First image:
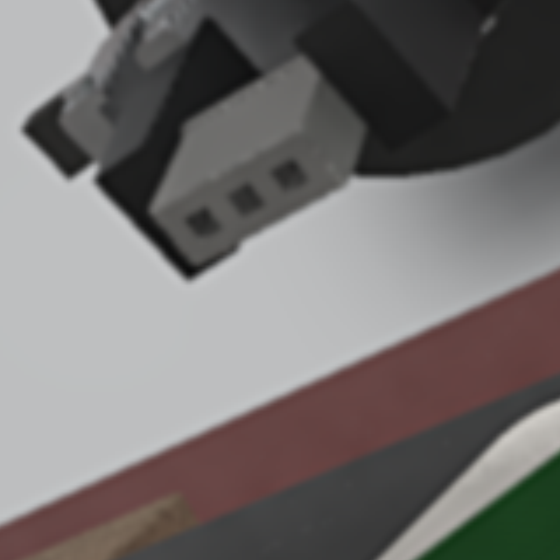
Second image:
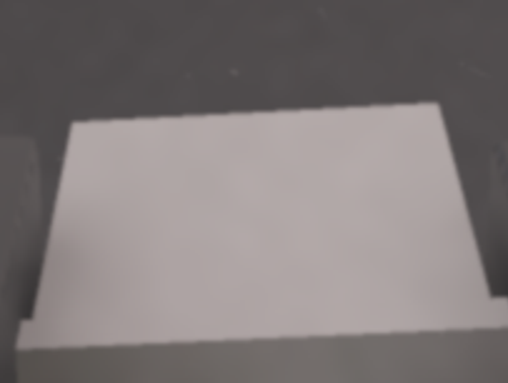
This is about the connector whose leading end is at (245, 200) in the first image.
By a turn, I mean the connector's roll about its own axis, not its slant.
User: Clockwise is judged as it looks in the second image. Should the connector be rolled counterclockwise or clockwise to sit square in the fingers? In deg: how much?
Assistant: 4.0° clockwise
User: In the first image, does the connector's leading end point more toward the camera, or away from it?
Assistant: Toward
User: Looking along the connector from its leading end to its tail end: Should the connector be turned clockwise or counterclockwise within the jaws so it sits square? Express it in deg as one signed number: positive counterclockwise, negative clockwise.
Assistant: 4.0
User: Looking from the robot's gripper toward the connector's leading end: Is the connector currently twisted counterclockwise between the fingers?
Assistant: Yes
